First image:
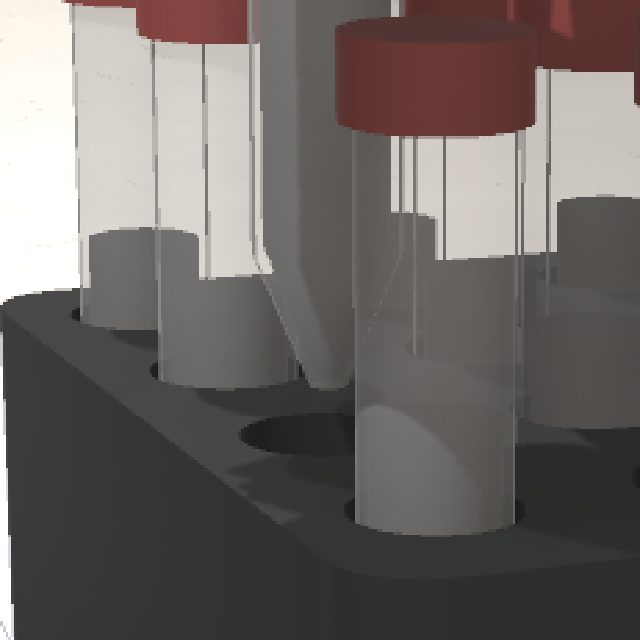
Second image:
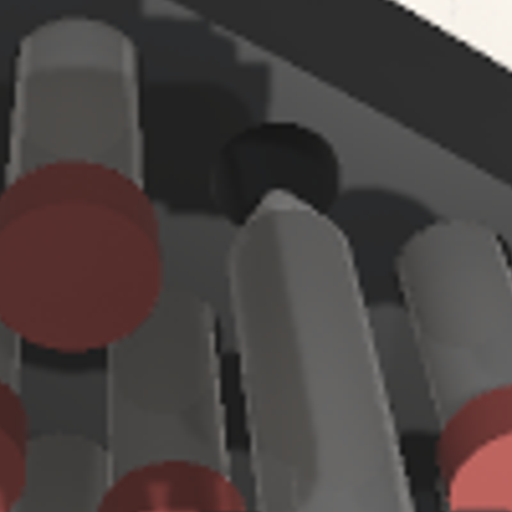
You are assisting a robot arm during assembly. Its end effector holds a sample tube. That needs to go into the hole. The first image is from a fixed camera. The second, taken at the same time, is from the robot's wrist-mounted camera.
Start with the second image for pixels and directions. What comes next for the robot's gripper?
It's lined up and straight, so push it straight in.
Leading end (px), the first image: (328, 384)
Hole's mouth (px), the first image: (324, 434)
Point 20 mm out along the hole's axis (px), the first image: (322, 226)
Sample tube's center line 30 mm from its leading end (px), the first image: (325, 67)
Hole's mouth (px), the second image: (275, 180)
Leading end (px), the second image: (277, 202)
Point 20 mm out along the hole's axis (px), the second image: (293, 269)
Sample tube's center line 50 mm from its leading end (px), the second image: (330, 480)
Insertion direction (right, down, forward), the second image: [0.00, -0.62, 0.78]
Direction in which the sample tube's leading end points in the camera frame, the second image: [0.00, -0.63, 0.78]
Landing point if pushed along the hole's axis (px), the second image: (273, 182)
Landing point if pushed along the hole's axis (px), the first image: (328, 433)
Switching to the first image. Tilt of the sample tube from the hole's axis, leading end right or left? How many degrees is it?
Left, 0.1°
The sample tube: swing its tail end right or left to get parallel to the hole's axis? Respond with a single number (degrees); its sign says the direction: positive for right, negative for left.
-0.1
